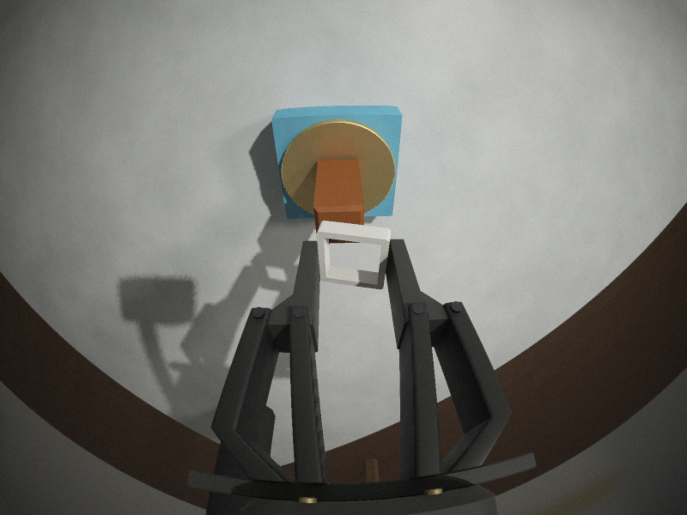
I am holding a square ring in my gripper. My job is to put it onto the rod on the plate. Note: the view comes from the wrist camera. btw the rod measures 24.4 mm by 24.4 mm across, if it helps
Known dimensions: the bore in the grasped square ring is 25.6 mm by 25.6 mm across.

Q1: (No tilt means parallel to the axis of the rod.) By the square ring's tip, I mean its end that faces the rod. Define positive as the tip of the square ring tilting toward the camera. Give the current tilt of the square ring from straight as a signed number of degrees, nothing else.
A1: -3
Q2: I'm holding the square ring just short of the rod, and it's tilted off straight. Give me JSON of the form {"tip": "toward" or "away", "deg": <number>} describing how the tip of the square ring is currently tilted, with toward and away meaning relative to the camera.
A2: {"tip": "away", "deg": 3}
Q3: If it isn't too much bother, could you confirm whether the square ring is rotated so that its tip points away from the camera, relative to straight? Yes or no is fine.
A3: Yes
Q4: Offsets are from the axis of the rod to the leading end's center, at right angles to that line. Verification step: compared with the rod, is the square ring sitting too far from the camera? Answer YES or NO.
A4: YES
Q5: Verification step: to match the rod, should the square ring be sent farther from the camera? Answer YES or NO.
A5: NO
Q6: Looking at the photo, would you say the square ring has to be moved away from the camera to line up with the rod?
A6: No
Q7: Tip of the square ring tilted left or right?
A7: Right
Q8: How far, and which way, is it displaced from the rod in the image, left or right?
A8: 6.8 mm right
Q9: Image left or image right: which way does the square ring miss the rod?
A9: Image right
